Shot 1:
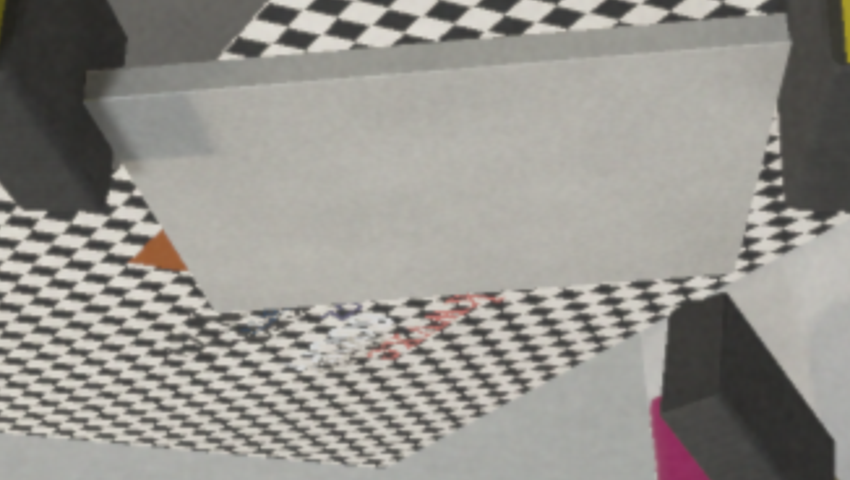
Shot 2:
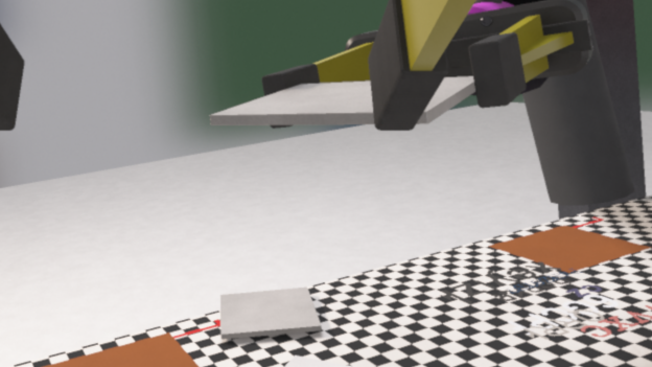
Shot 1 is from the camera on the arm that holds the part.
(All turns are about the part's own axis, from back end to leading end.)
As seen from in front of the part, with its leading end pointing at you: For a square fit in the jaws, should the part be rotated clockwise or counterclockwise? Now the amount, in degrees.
Counterclockwise, 5°
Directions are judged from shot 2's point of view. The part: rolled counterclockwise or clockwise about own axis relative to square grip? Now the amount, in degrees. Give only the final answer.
Clockwise, 5°
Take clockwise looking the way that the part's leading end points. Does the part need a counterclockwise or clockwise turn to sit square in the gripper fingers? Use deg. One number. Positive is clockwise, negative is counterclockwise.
5
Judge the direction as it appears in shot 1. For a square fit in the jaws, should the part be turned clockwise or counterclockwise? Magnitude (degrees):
Clockwise, 5°
